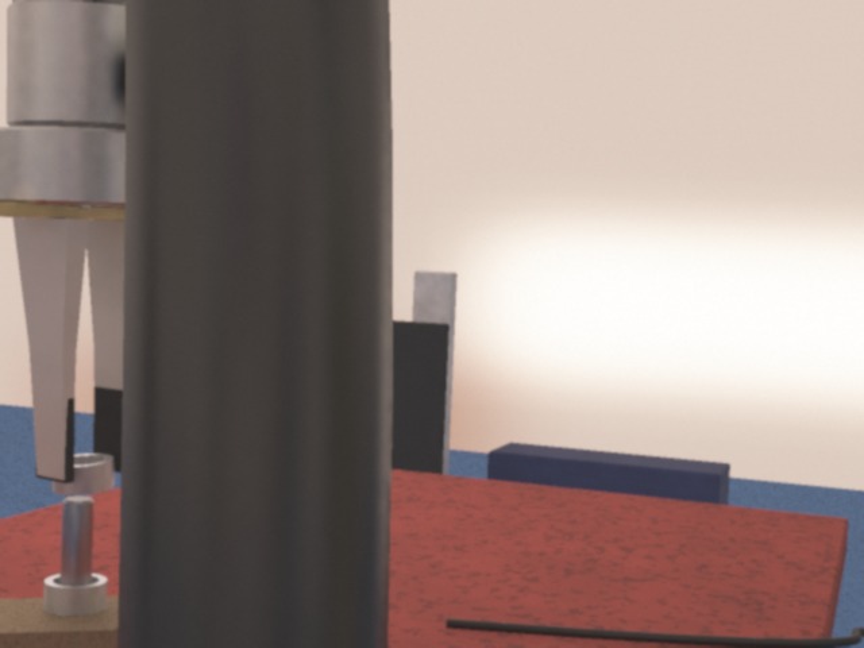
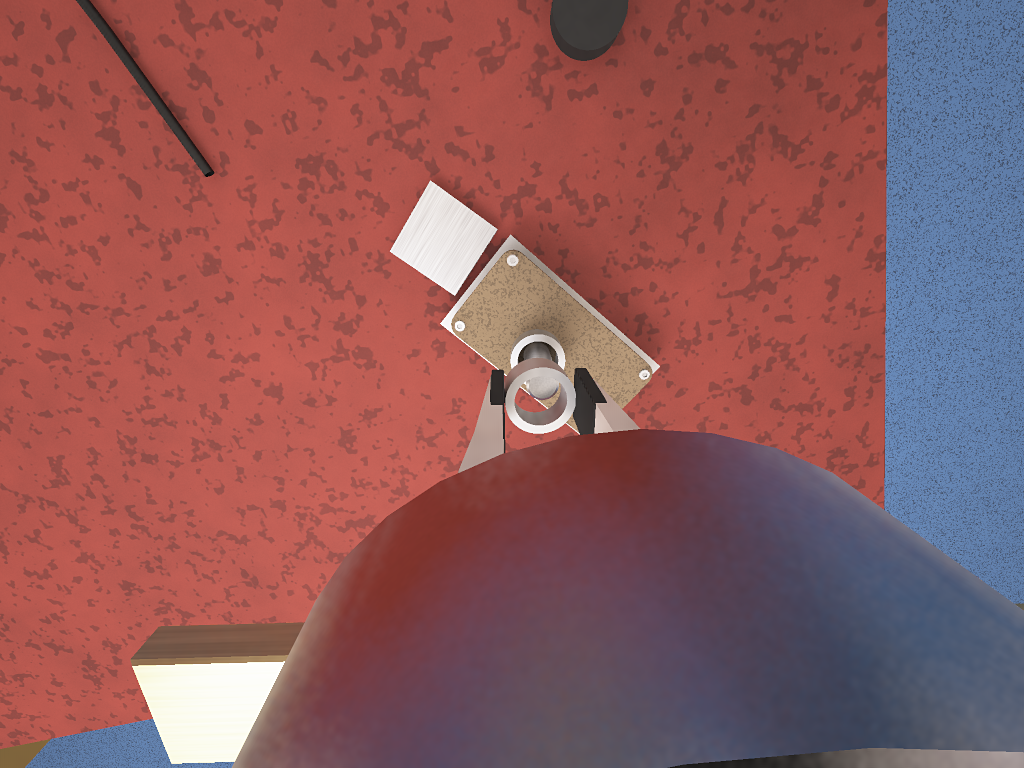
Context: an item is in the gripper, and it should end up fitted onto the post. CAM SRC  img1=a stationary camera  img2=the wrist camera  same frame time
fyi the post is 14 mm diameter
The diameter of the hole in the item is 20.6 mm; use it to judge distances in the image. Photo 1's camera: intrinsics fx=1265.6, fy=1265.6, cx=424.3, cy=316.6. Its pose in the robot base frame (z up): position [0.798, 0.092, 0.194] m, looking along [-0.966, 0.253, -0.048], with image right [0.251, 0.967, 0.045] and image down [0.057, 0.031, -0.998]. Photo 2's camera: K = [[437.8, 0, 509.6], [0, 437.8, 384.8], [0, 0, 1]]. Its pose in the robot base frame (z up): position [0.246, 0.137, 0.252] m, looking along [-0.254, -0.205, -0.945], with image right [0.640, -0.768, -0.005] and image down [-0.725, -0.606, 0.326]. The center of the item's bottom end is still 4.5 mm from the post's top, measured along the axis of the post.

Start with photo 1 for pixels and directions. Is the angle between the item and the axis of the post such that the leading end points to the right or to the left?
Right
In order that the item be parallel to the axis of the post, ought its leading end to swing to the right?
No
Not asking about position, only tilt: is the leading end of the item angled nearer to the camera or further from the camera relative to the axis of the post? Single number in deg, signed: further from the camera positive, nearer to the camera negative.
+2
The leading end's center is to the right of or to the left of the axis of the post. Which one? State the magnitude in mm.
2.2 mm right
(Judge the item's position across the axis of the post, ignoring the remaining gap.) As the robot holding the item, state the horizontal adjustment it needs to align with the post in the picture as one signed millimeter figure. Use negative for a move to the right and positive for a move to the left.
+2.2 mm
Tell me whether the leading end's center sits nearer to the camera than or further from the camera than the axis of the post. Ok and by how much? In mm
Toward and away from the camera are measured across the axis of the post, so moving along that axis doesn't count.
2.0 mm further
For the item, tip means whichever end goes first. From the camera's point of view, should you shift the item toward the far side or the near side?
The near side
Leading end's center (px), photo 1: (84, 488)
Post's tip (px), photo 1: (78, 498)
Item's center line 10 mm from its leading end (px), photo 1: (82, 466)
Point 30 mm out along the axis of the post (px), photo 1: (80, 433)
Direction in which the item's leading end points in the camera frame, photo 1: [0.03, 0.99, 0.11]
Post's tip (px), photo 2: (542, 385)
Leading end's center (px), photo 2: (536, 389)
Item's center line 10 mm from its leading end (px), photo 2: (539, 398)
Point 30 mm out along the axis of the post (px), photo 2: (548, 413)
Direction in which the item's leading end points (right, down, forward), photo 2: [-0.09, -0.35, 0.93]
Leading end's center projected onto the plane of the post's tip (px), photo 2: (535, 385)
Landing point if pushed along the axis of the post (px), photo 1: (83, 497)
